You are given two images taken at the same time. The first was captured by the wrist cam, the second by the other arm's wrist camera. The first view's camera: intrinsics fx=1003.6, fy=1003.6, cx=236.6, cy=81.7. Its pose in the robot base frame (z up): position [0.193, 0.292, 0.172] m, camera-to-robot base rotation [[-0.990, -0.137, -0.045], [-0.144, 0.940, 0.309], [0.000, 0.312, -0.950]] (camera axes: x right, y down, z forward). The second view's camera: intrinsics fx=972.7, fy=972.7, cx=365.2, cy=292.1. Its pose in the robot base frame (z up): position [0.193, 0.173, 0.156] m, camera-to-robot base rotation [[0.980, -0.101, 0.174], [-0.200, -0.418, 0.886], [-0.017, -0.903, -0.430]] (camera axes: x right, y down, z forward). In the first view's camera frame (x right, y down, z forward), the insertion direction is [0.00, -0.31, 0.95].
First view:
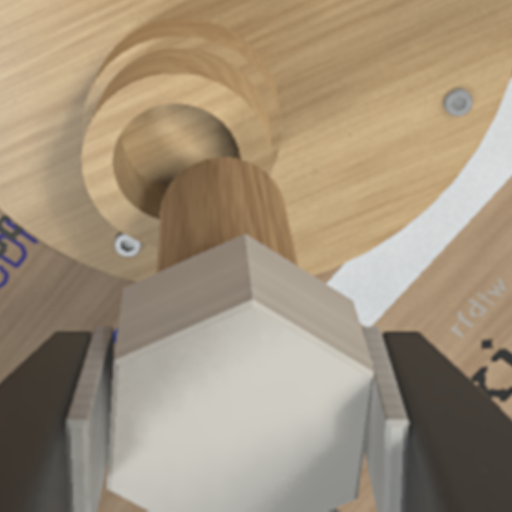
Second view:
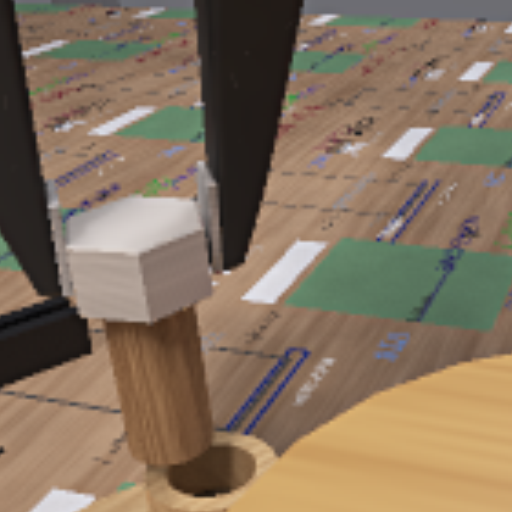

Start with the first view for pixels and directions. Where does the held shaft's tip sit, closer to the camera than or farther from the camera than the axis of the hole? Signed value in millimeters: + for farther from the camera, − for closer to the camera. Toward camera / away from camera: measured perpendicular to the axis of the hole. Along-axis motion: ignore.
5.2

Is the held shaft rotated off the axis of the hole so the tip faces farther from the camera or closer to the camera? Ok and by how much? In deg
farther, 1 degree

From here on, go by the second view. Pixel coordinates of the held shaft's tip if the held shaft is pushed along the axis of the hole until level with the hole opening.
x=174, y=461

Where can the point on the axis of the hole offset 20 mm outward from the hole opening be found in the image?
x=203, y=391

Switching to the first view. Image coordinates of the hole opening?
x=176, y=164

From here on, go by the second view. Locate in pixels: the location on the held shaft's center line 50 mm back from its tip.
x=135, y=232

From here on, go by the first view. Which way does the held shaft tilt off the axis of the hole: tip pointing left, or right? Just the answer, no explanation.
left

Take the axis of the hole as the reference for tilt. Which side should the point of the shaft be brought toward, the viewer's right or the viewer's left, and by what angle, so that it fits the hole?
The viewer's right, 2°

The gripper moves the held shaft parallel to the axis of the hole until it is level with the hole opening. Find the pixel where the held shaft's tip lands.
x=223, y=198

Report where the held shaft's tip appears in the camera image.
x=223, y=215

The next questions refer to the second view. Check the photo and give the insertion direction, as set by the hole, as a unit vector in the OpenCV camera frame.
[0.02, 0.90, 0.43]

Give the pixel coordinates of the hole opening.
x=211, y=469

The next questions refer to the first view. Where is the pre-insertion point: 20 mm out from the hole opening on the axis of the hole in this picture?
x=168, y=221

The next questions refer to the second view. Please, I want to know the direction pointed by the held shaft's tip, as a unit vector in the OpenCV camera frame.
[0.05, 0.89, 0.46]

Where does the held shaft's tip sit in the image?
x=171, y=439

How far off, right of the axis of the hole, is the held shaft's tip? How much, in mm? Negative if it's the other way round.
-7.9

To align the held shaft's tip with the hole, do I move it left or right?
right
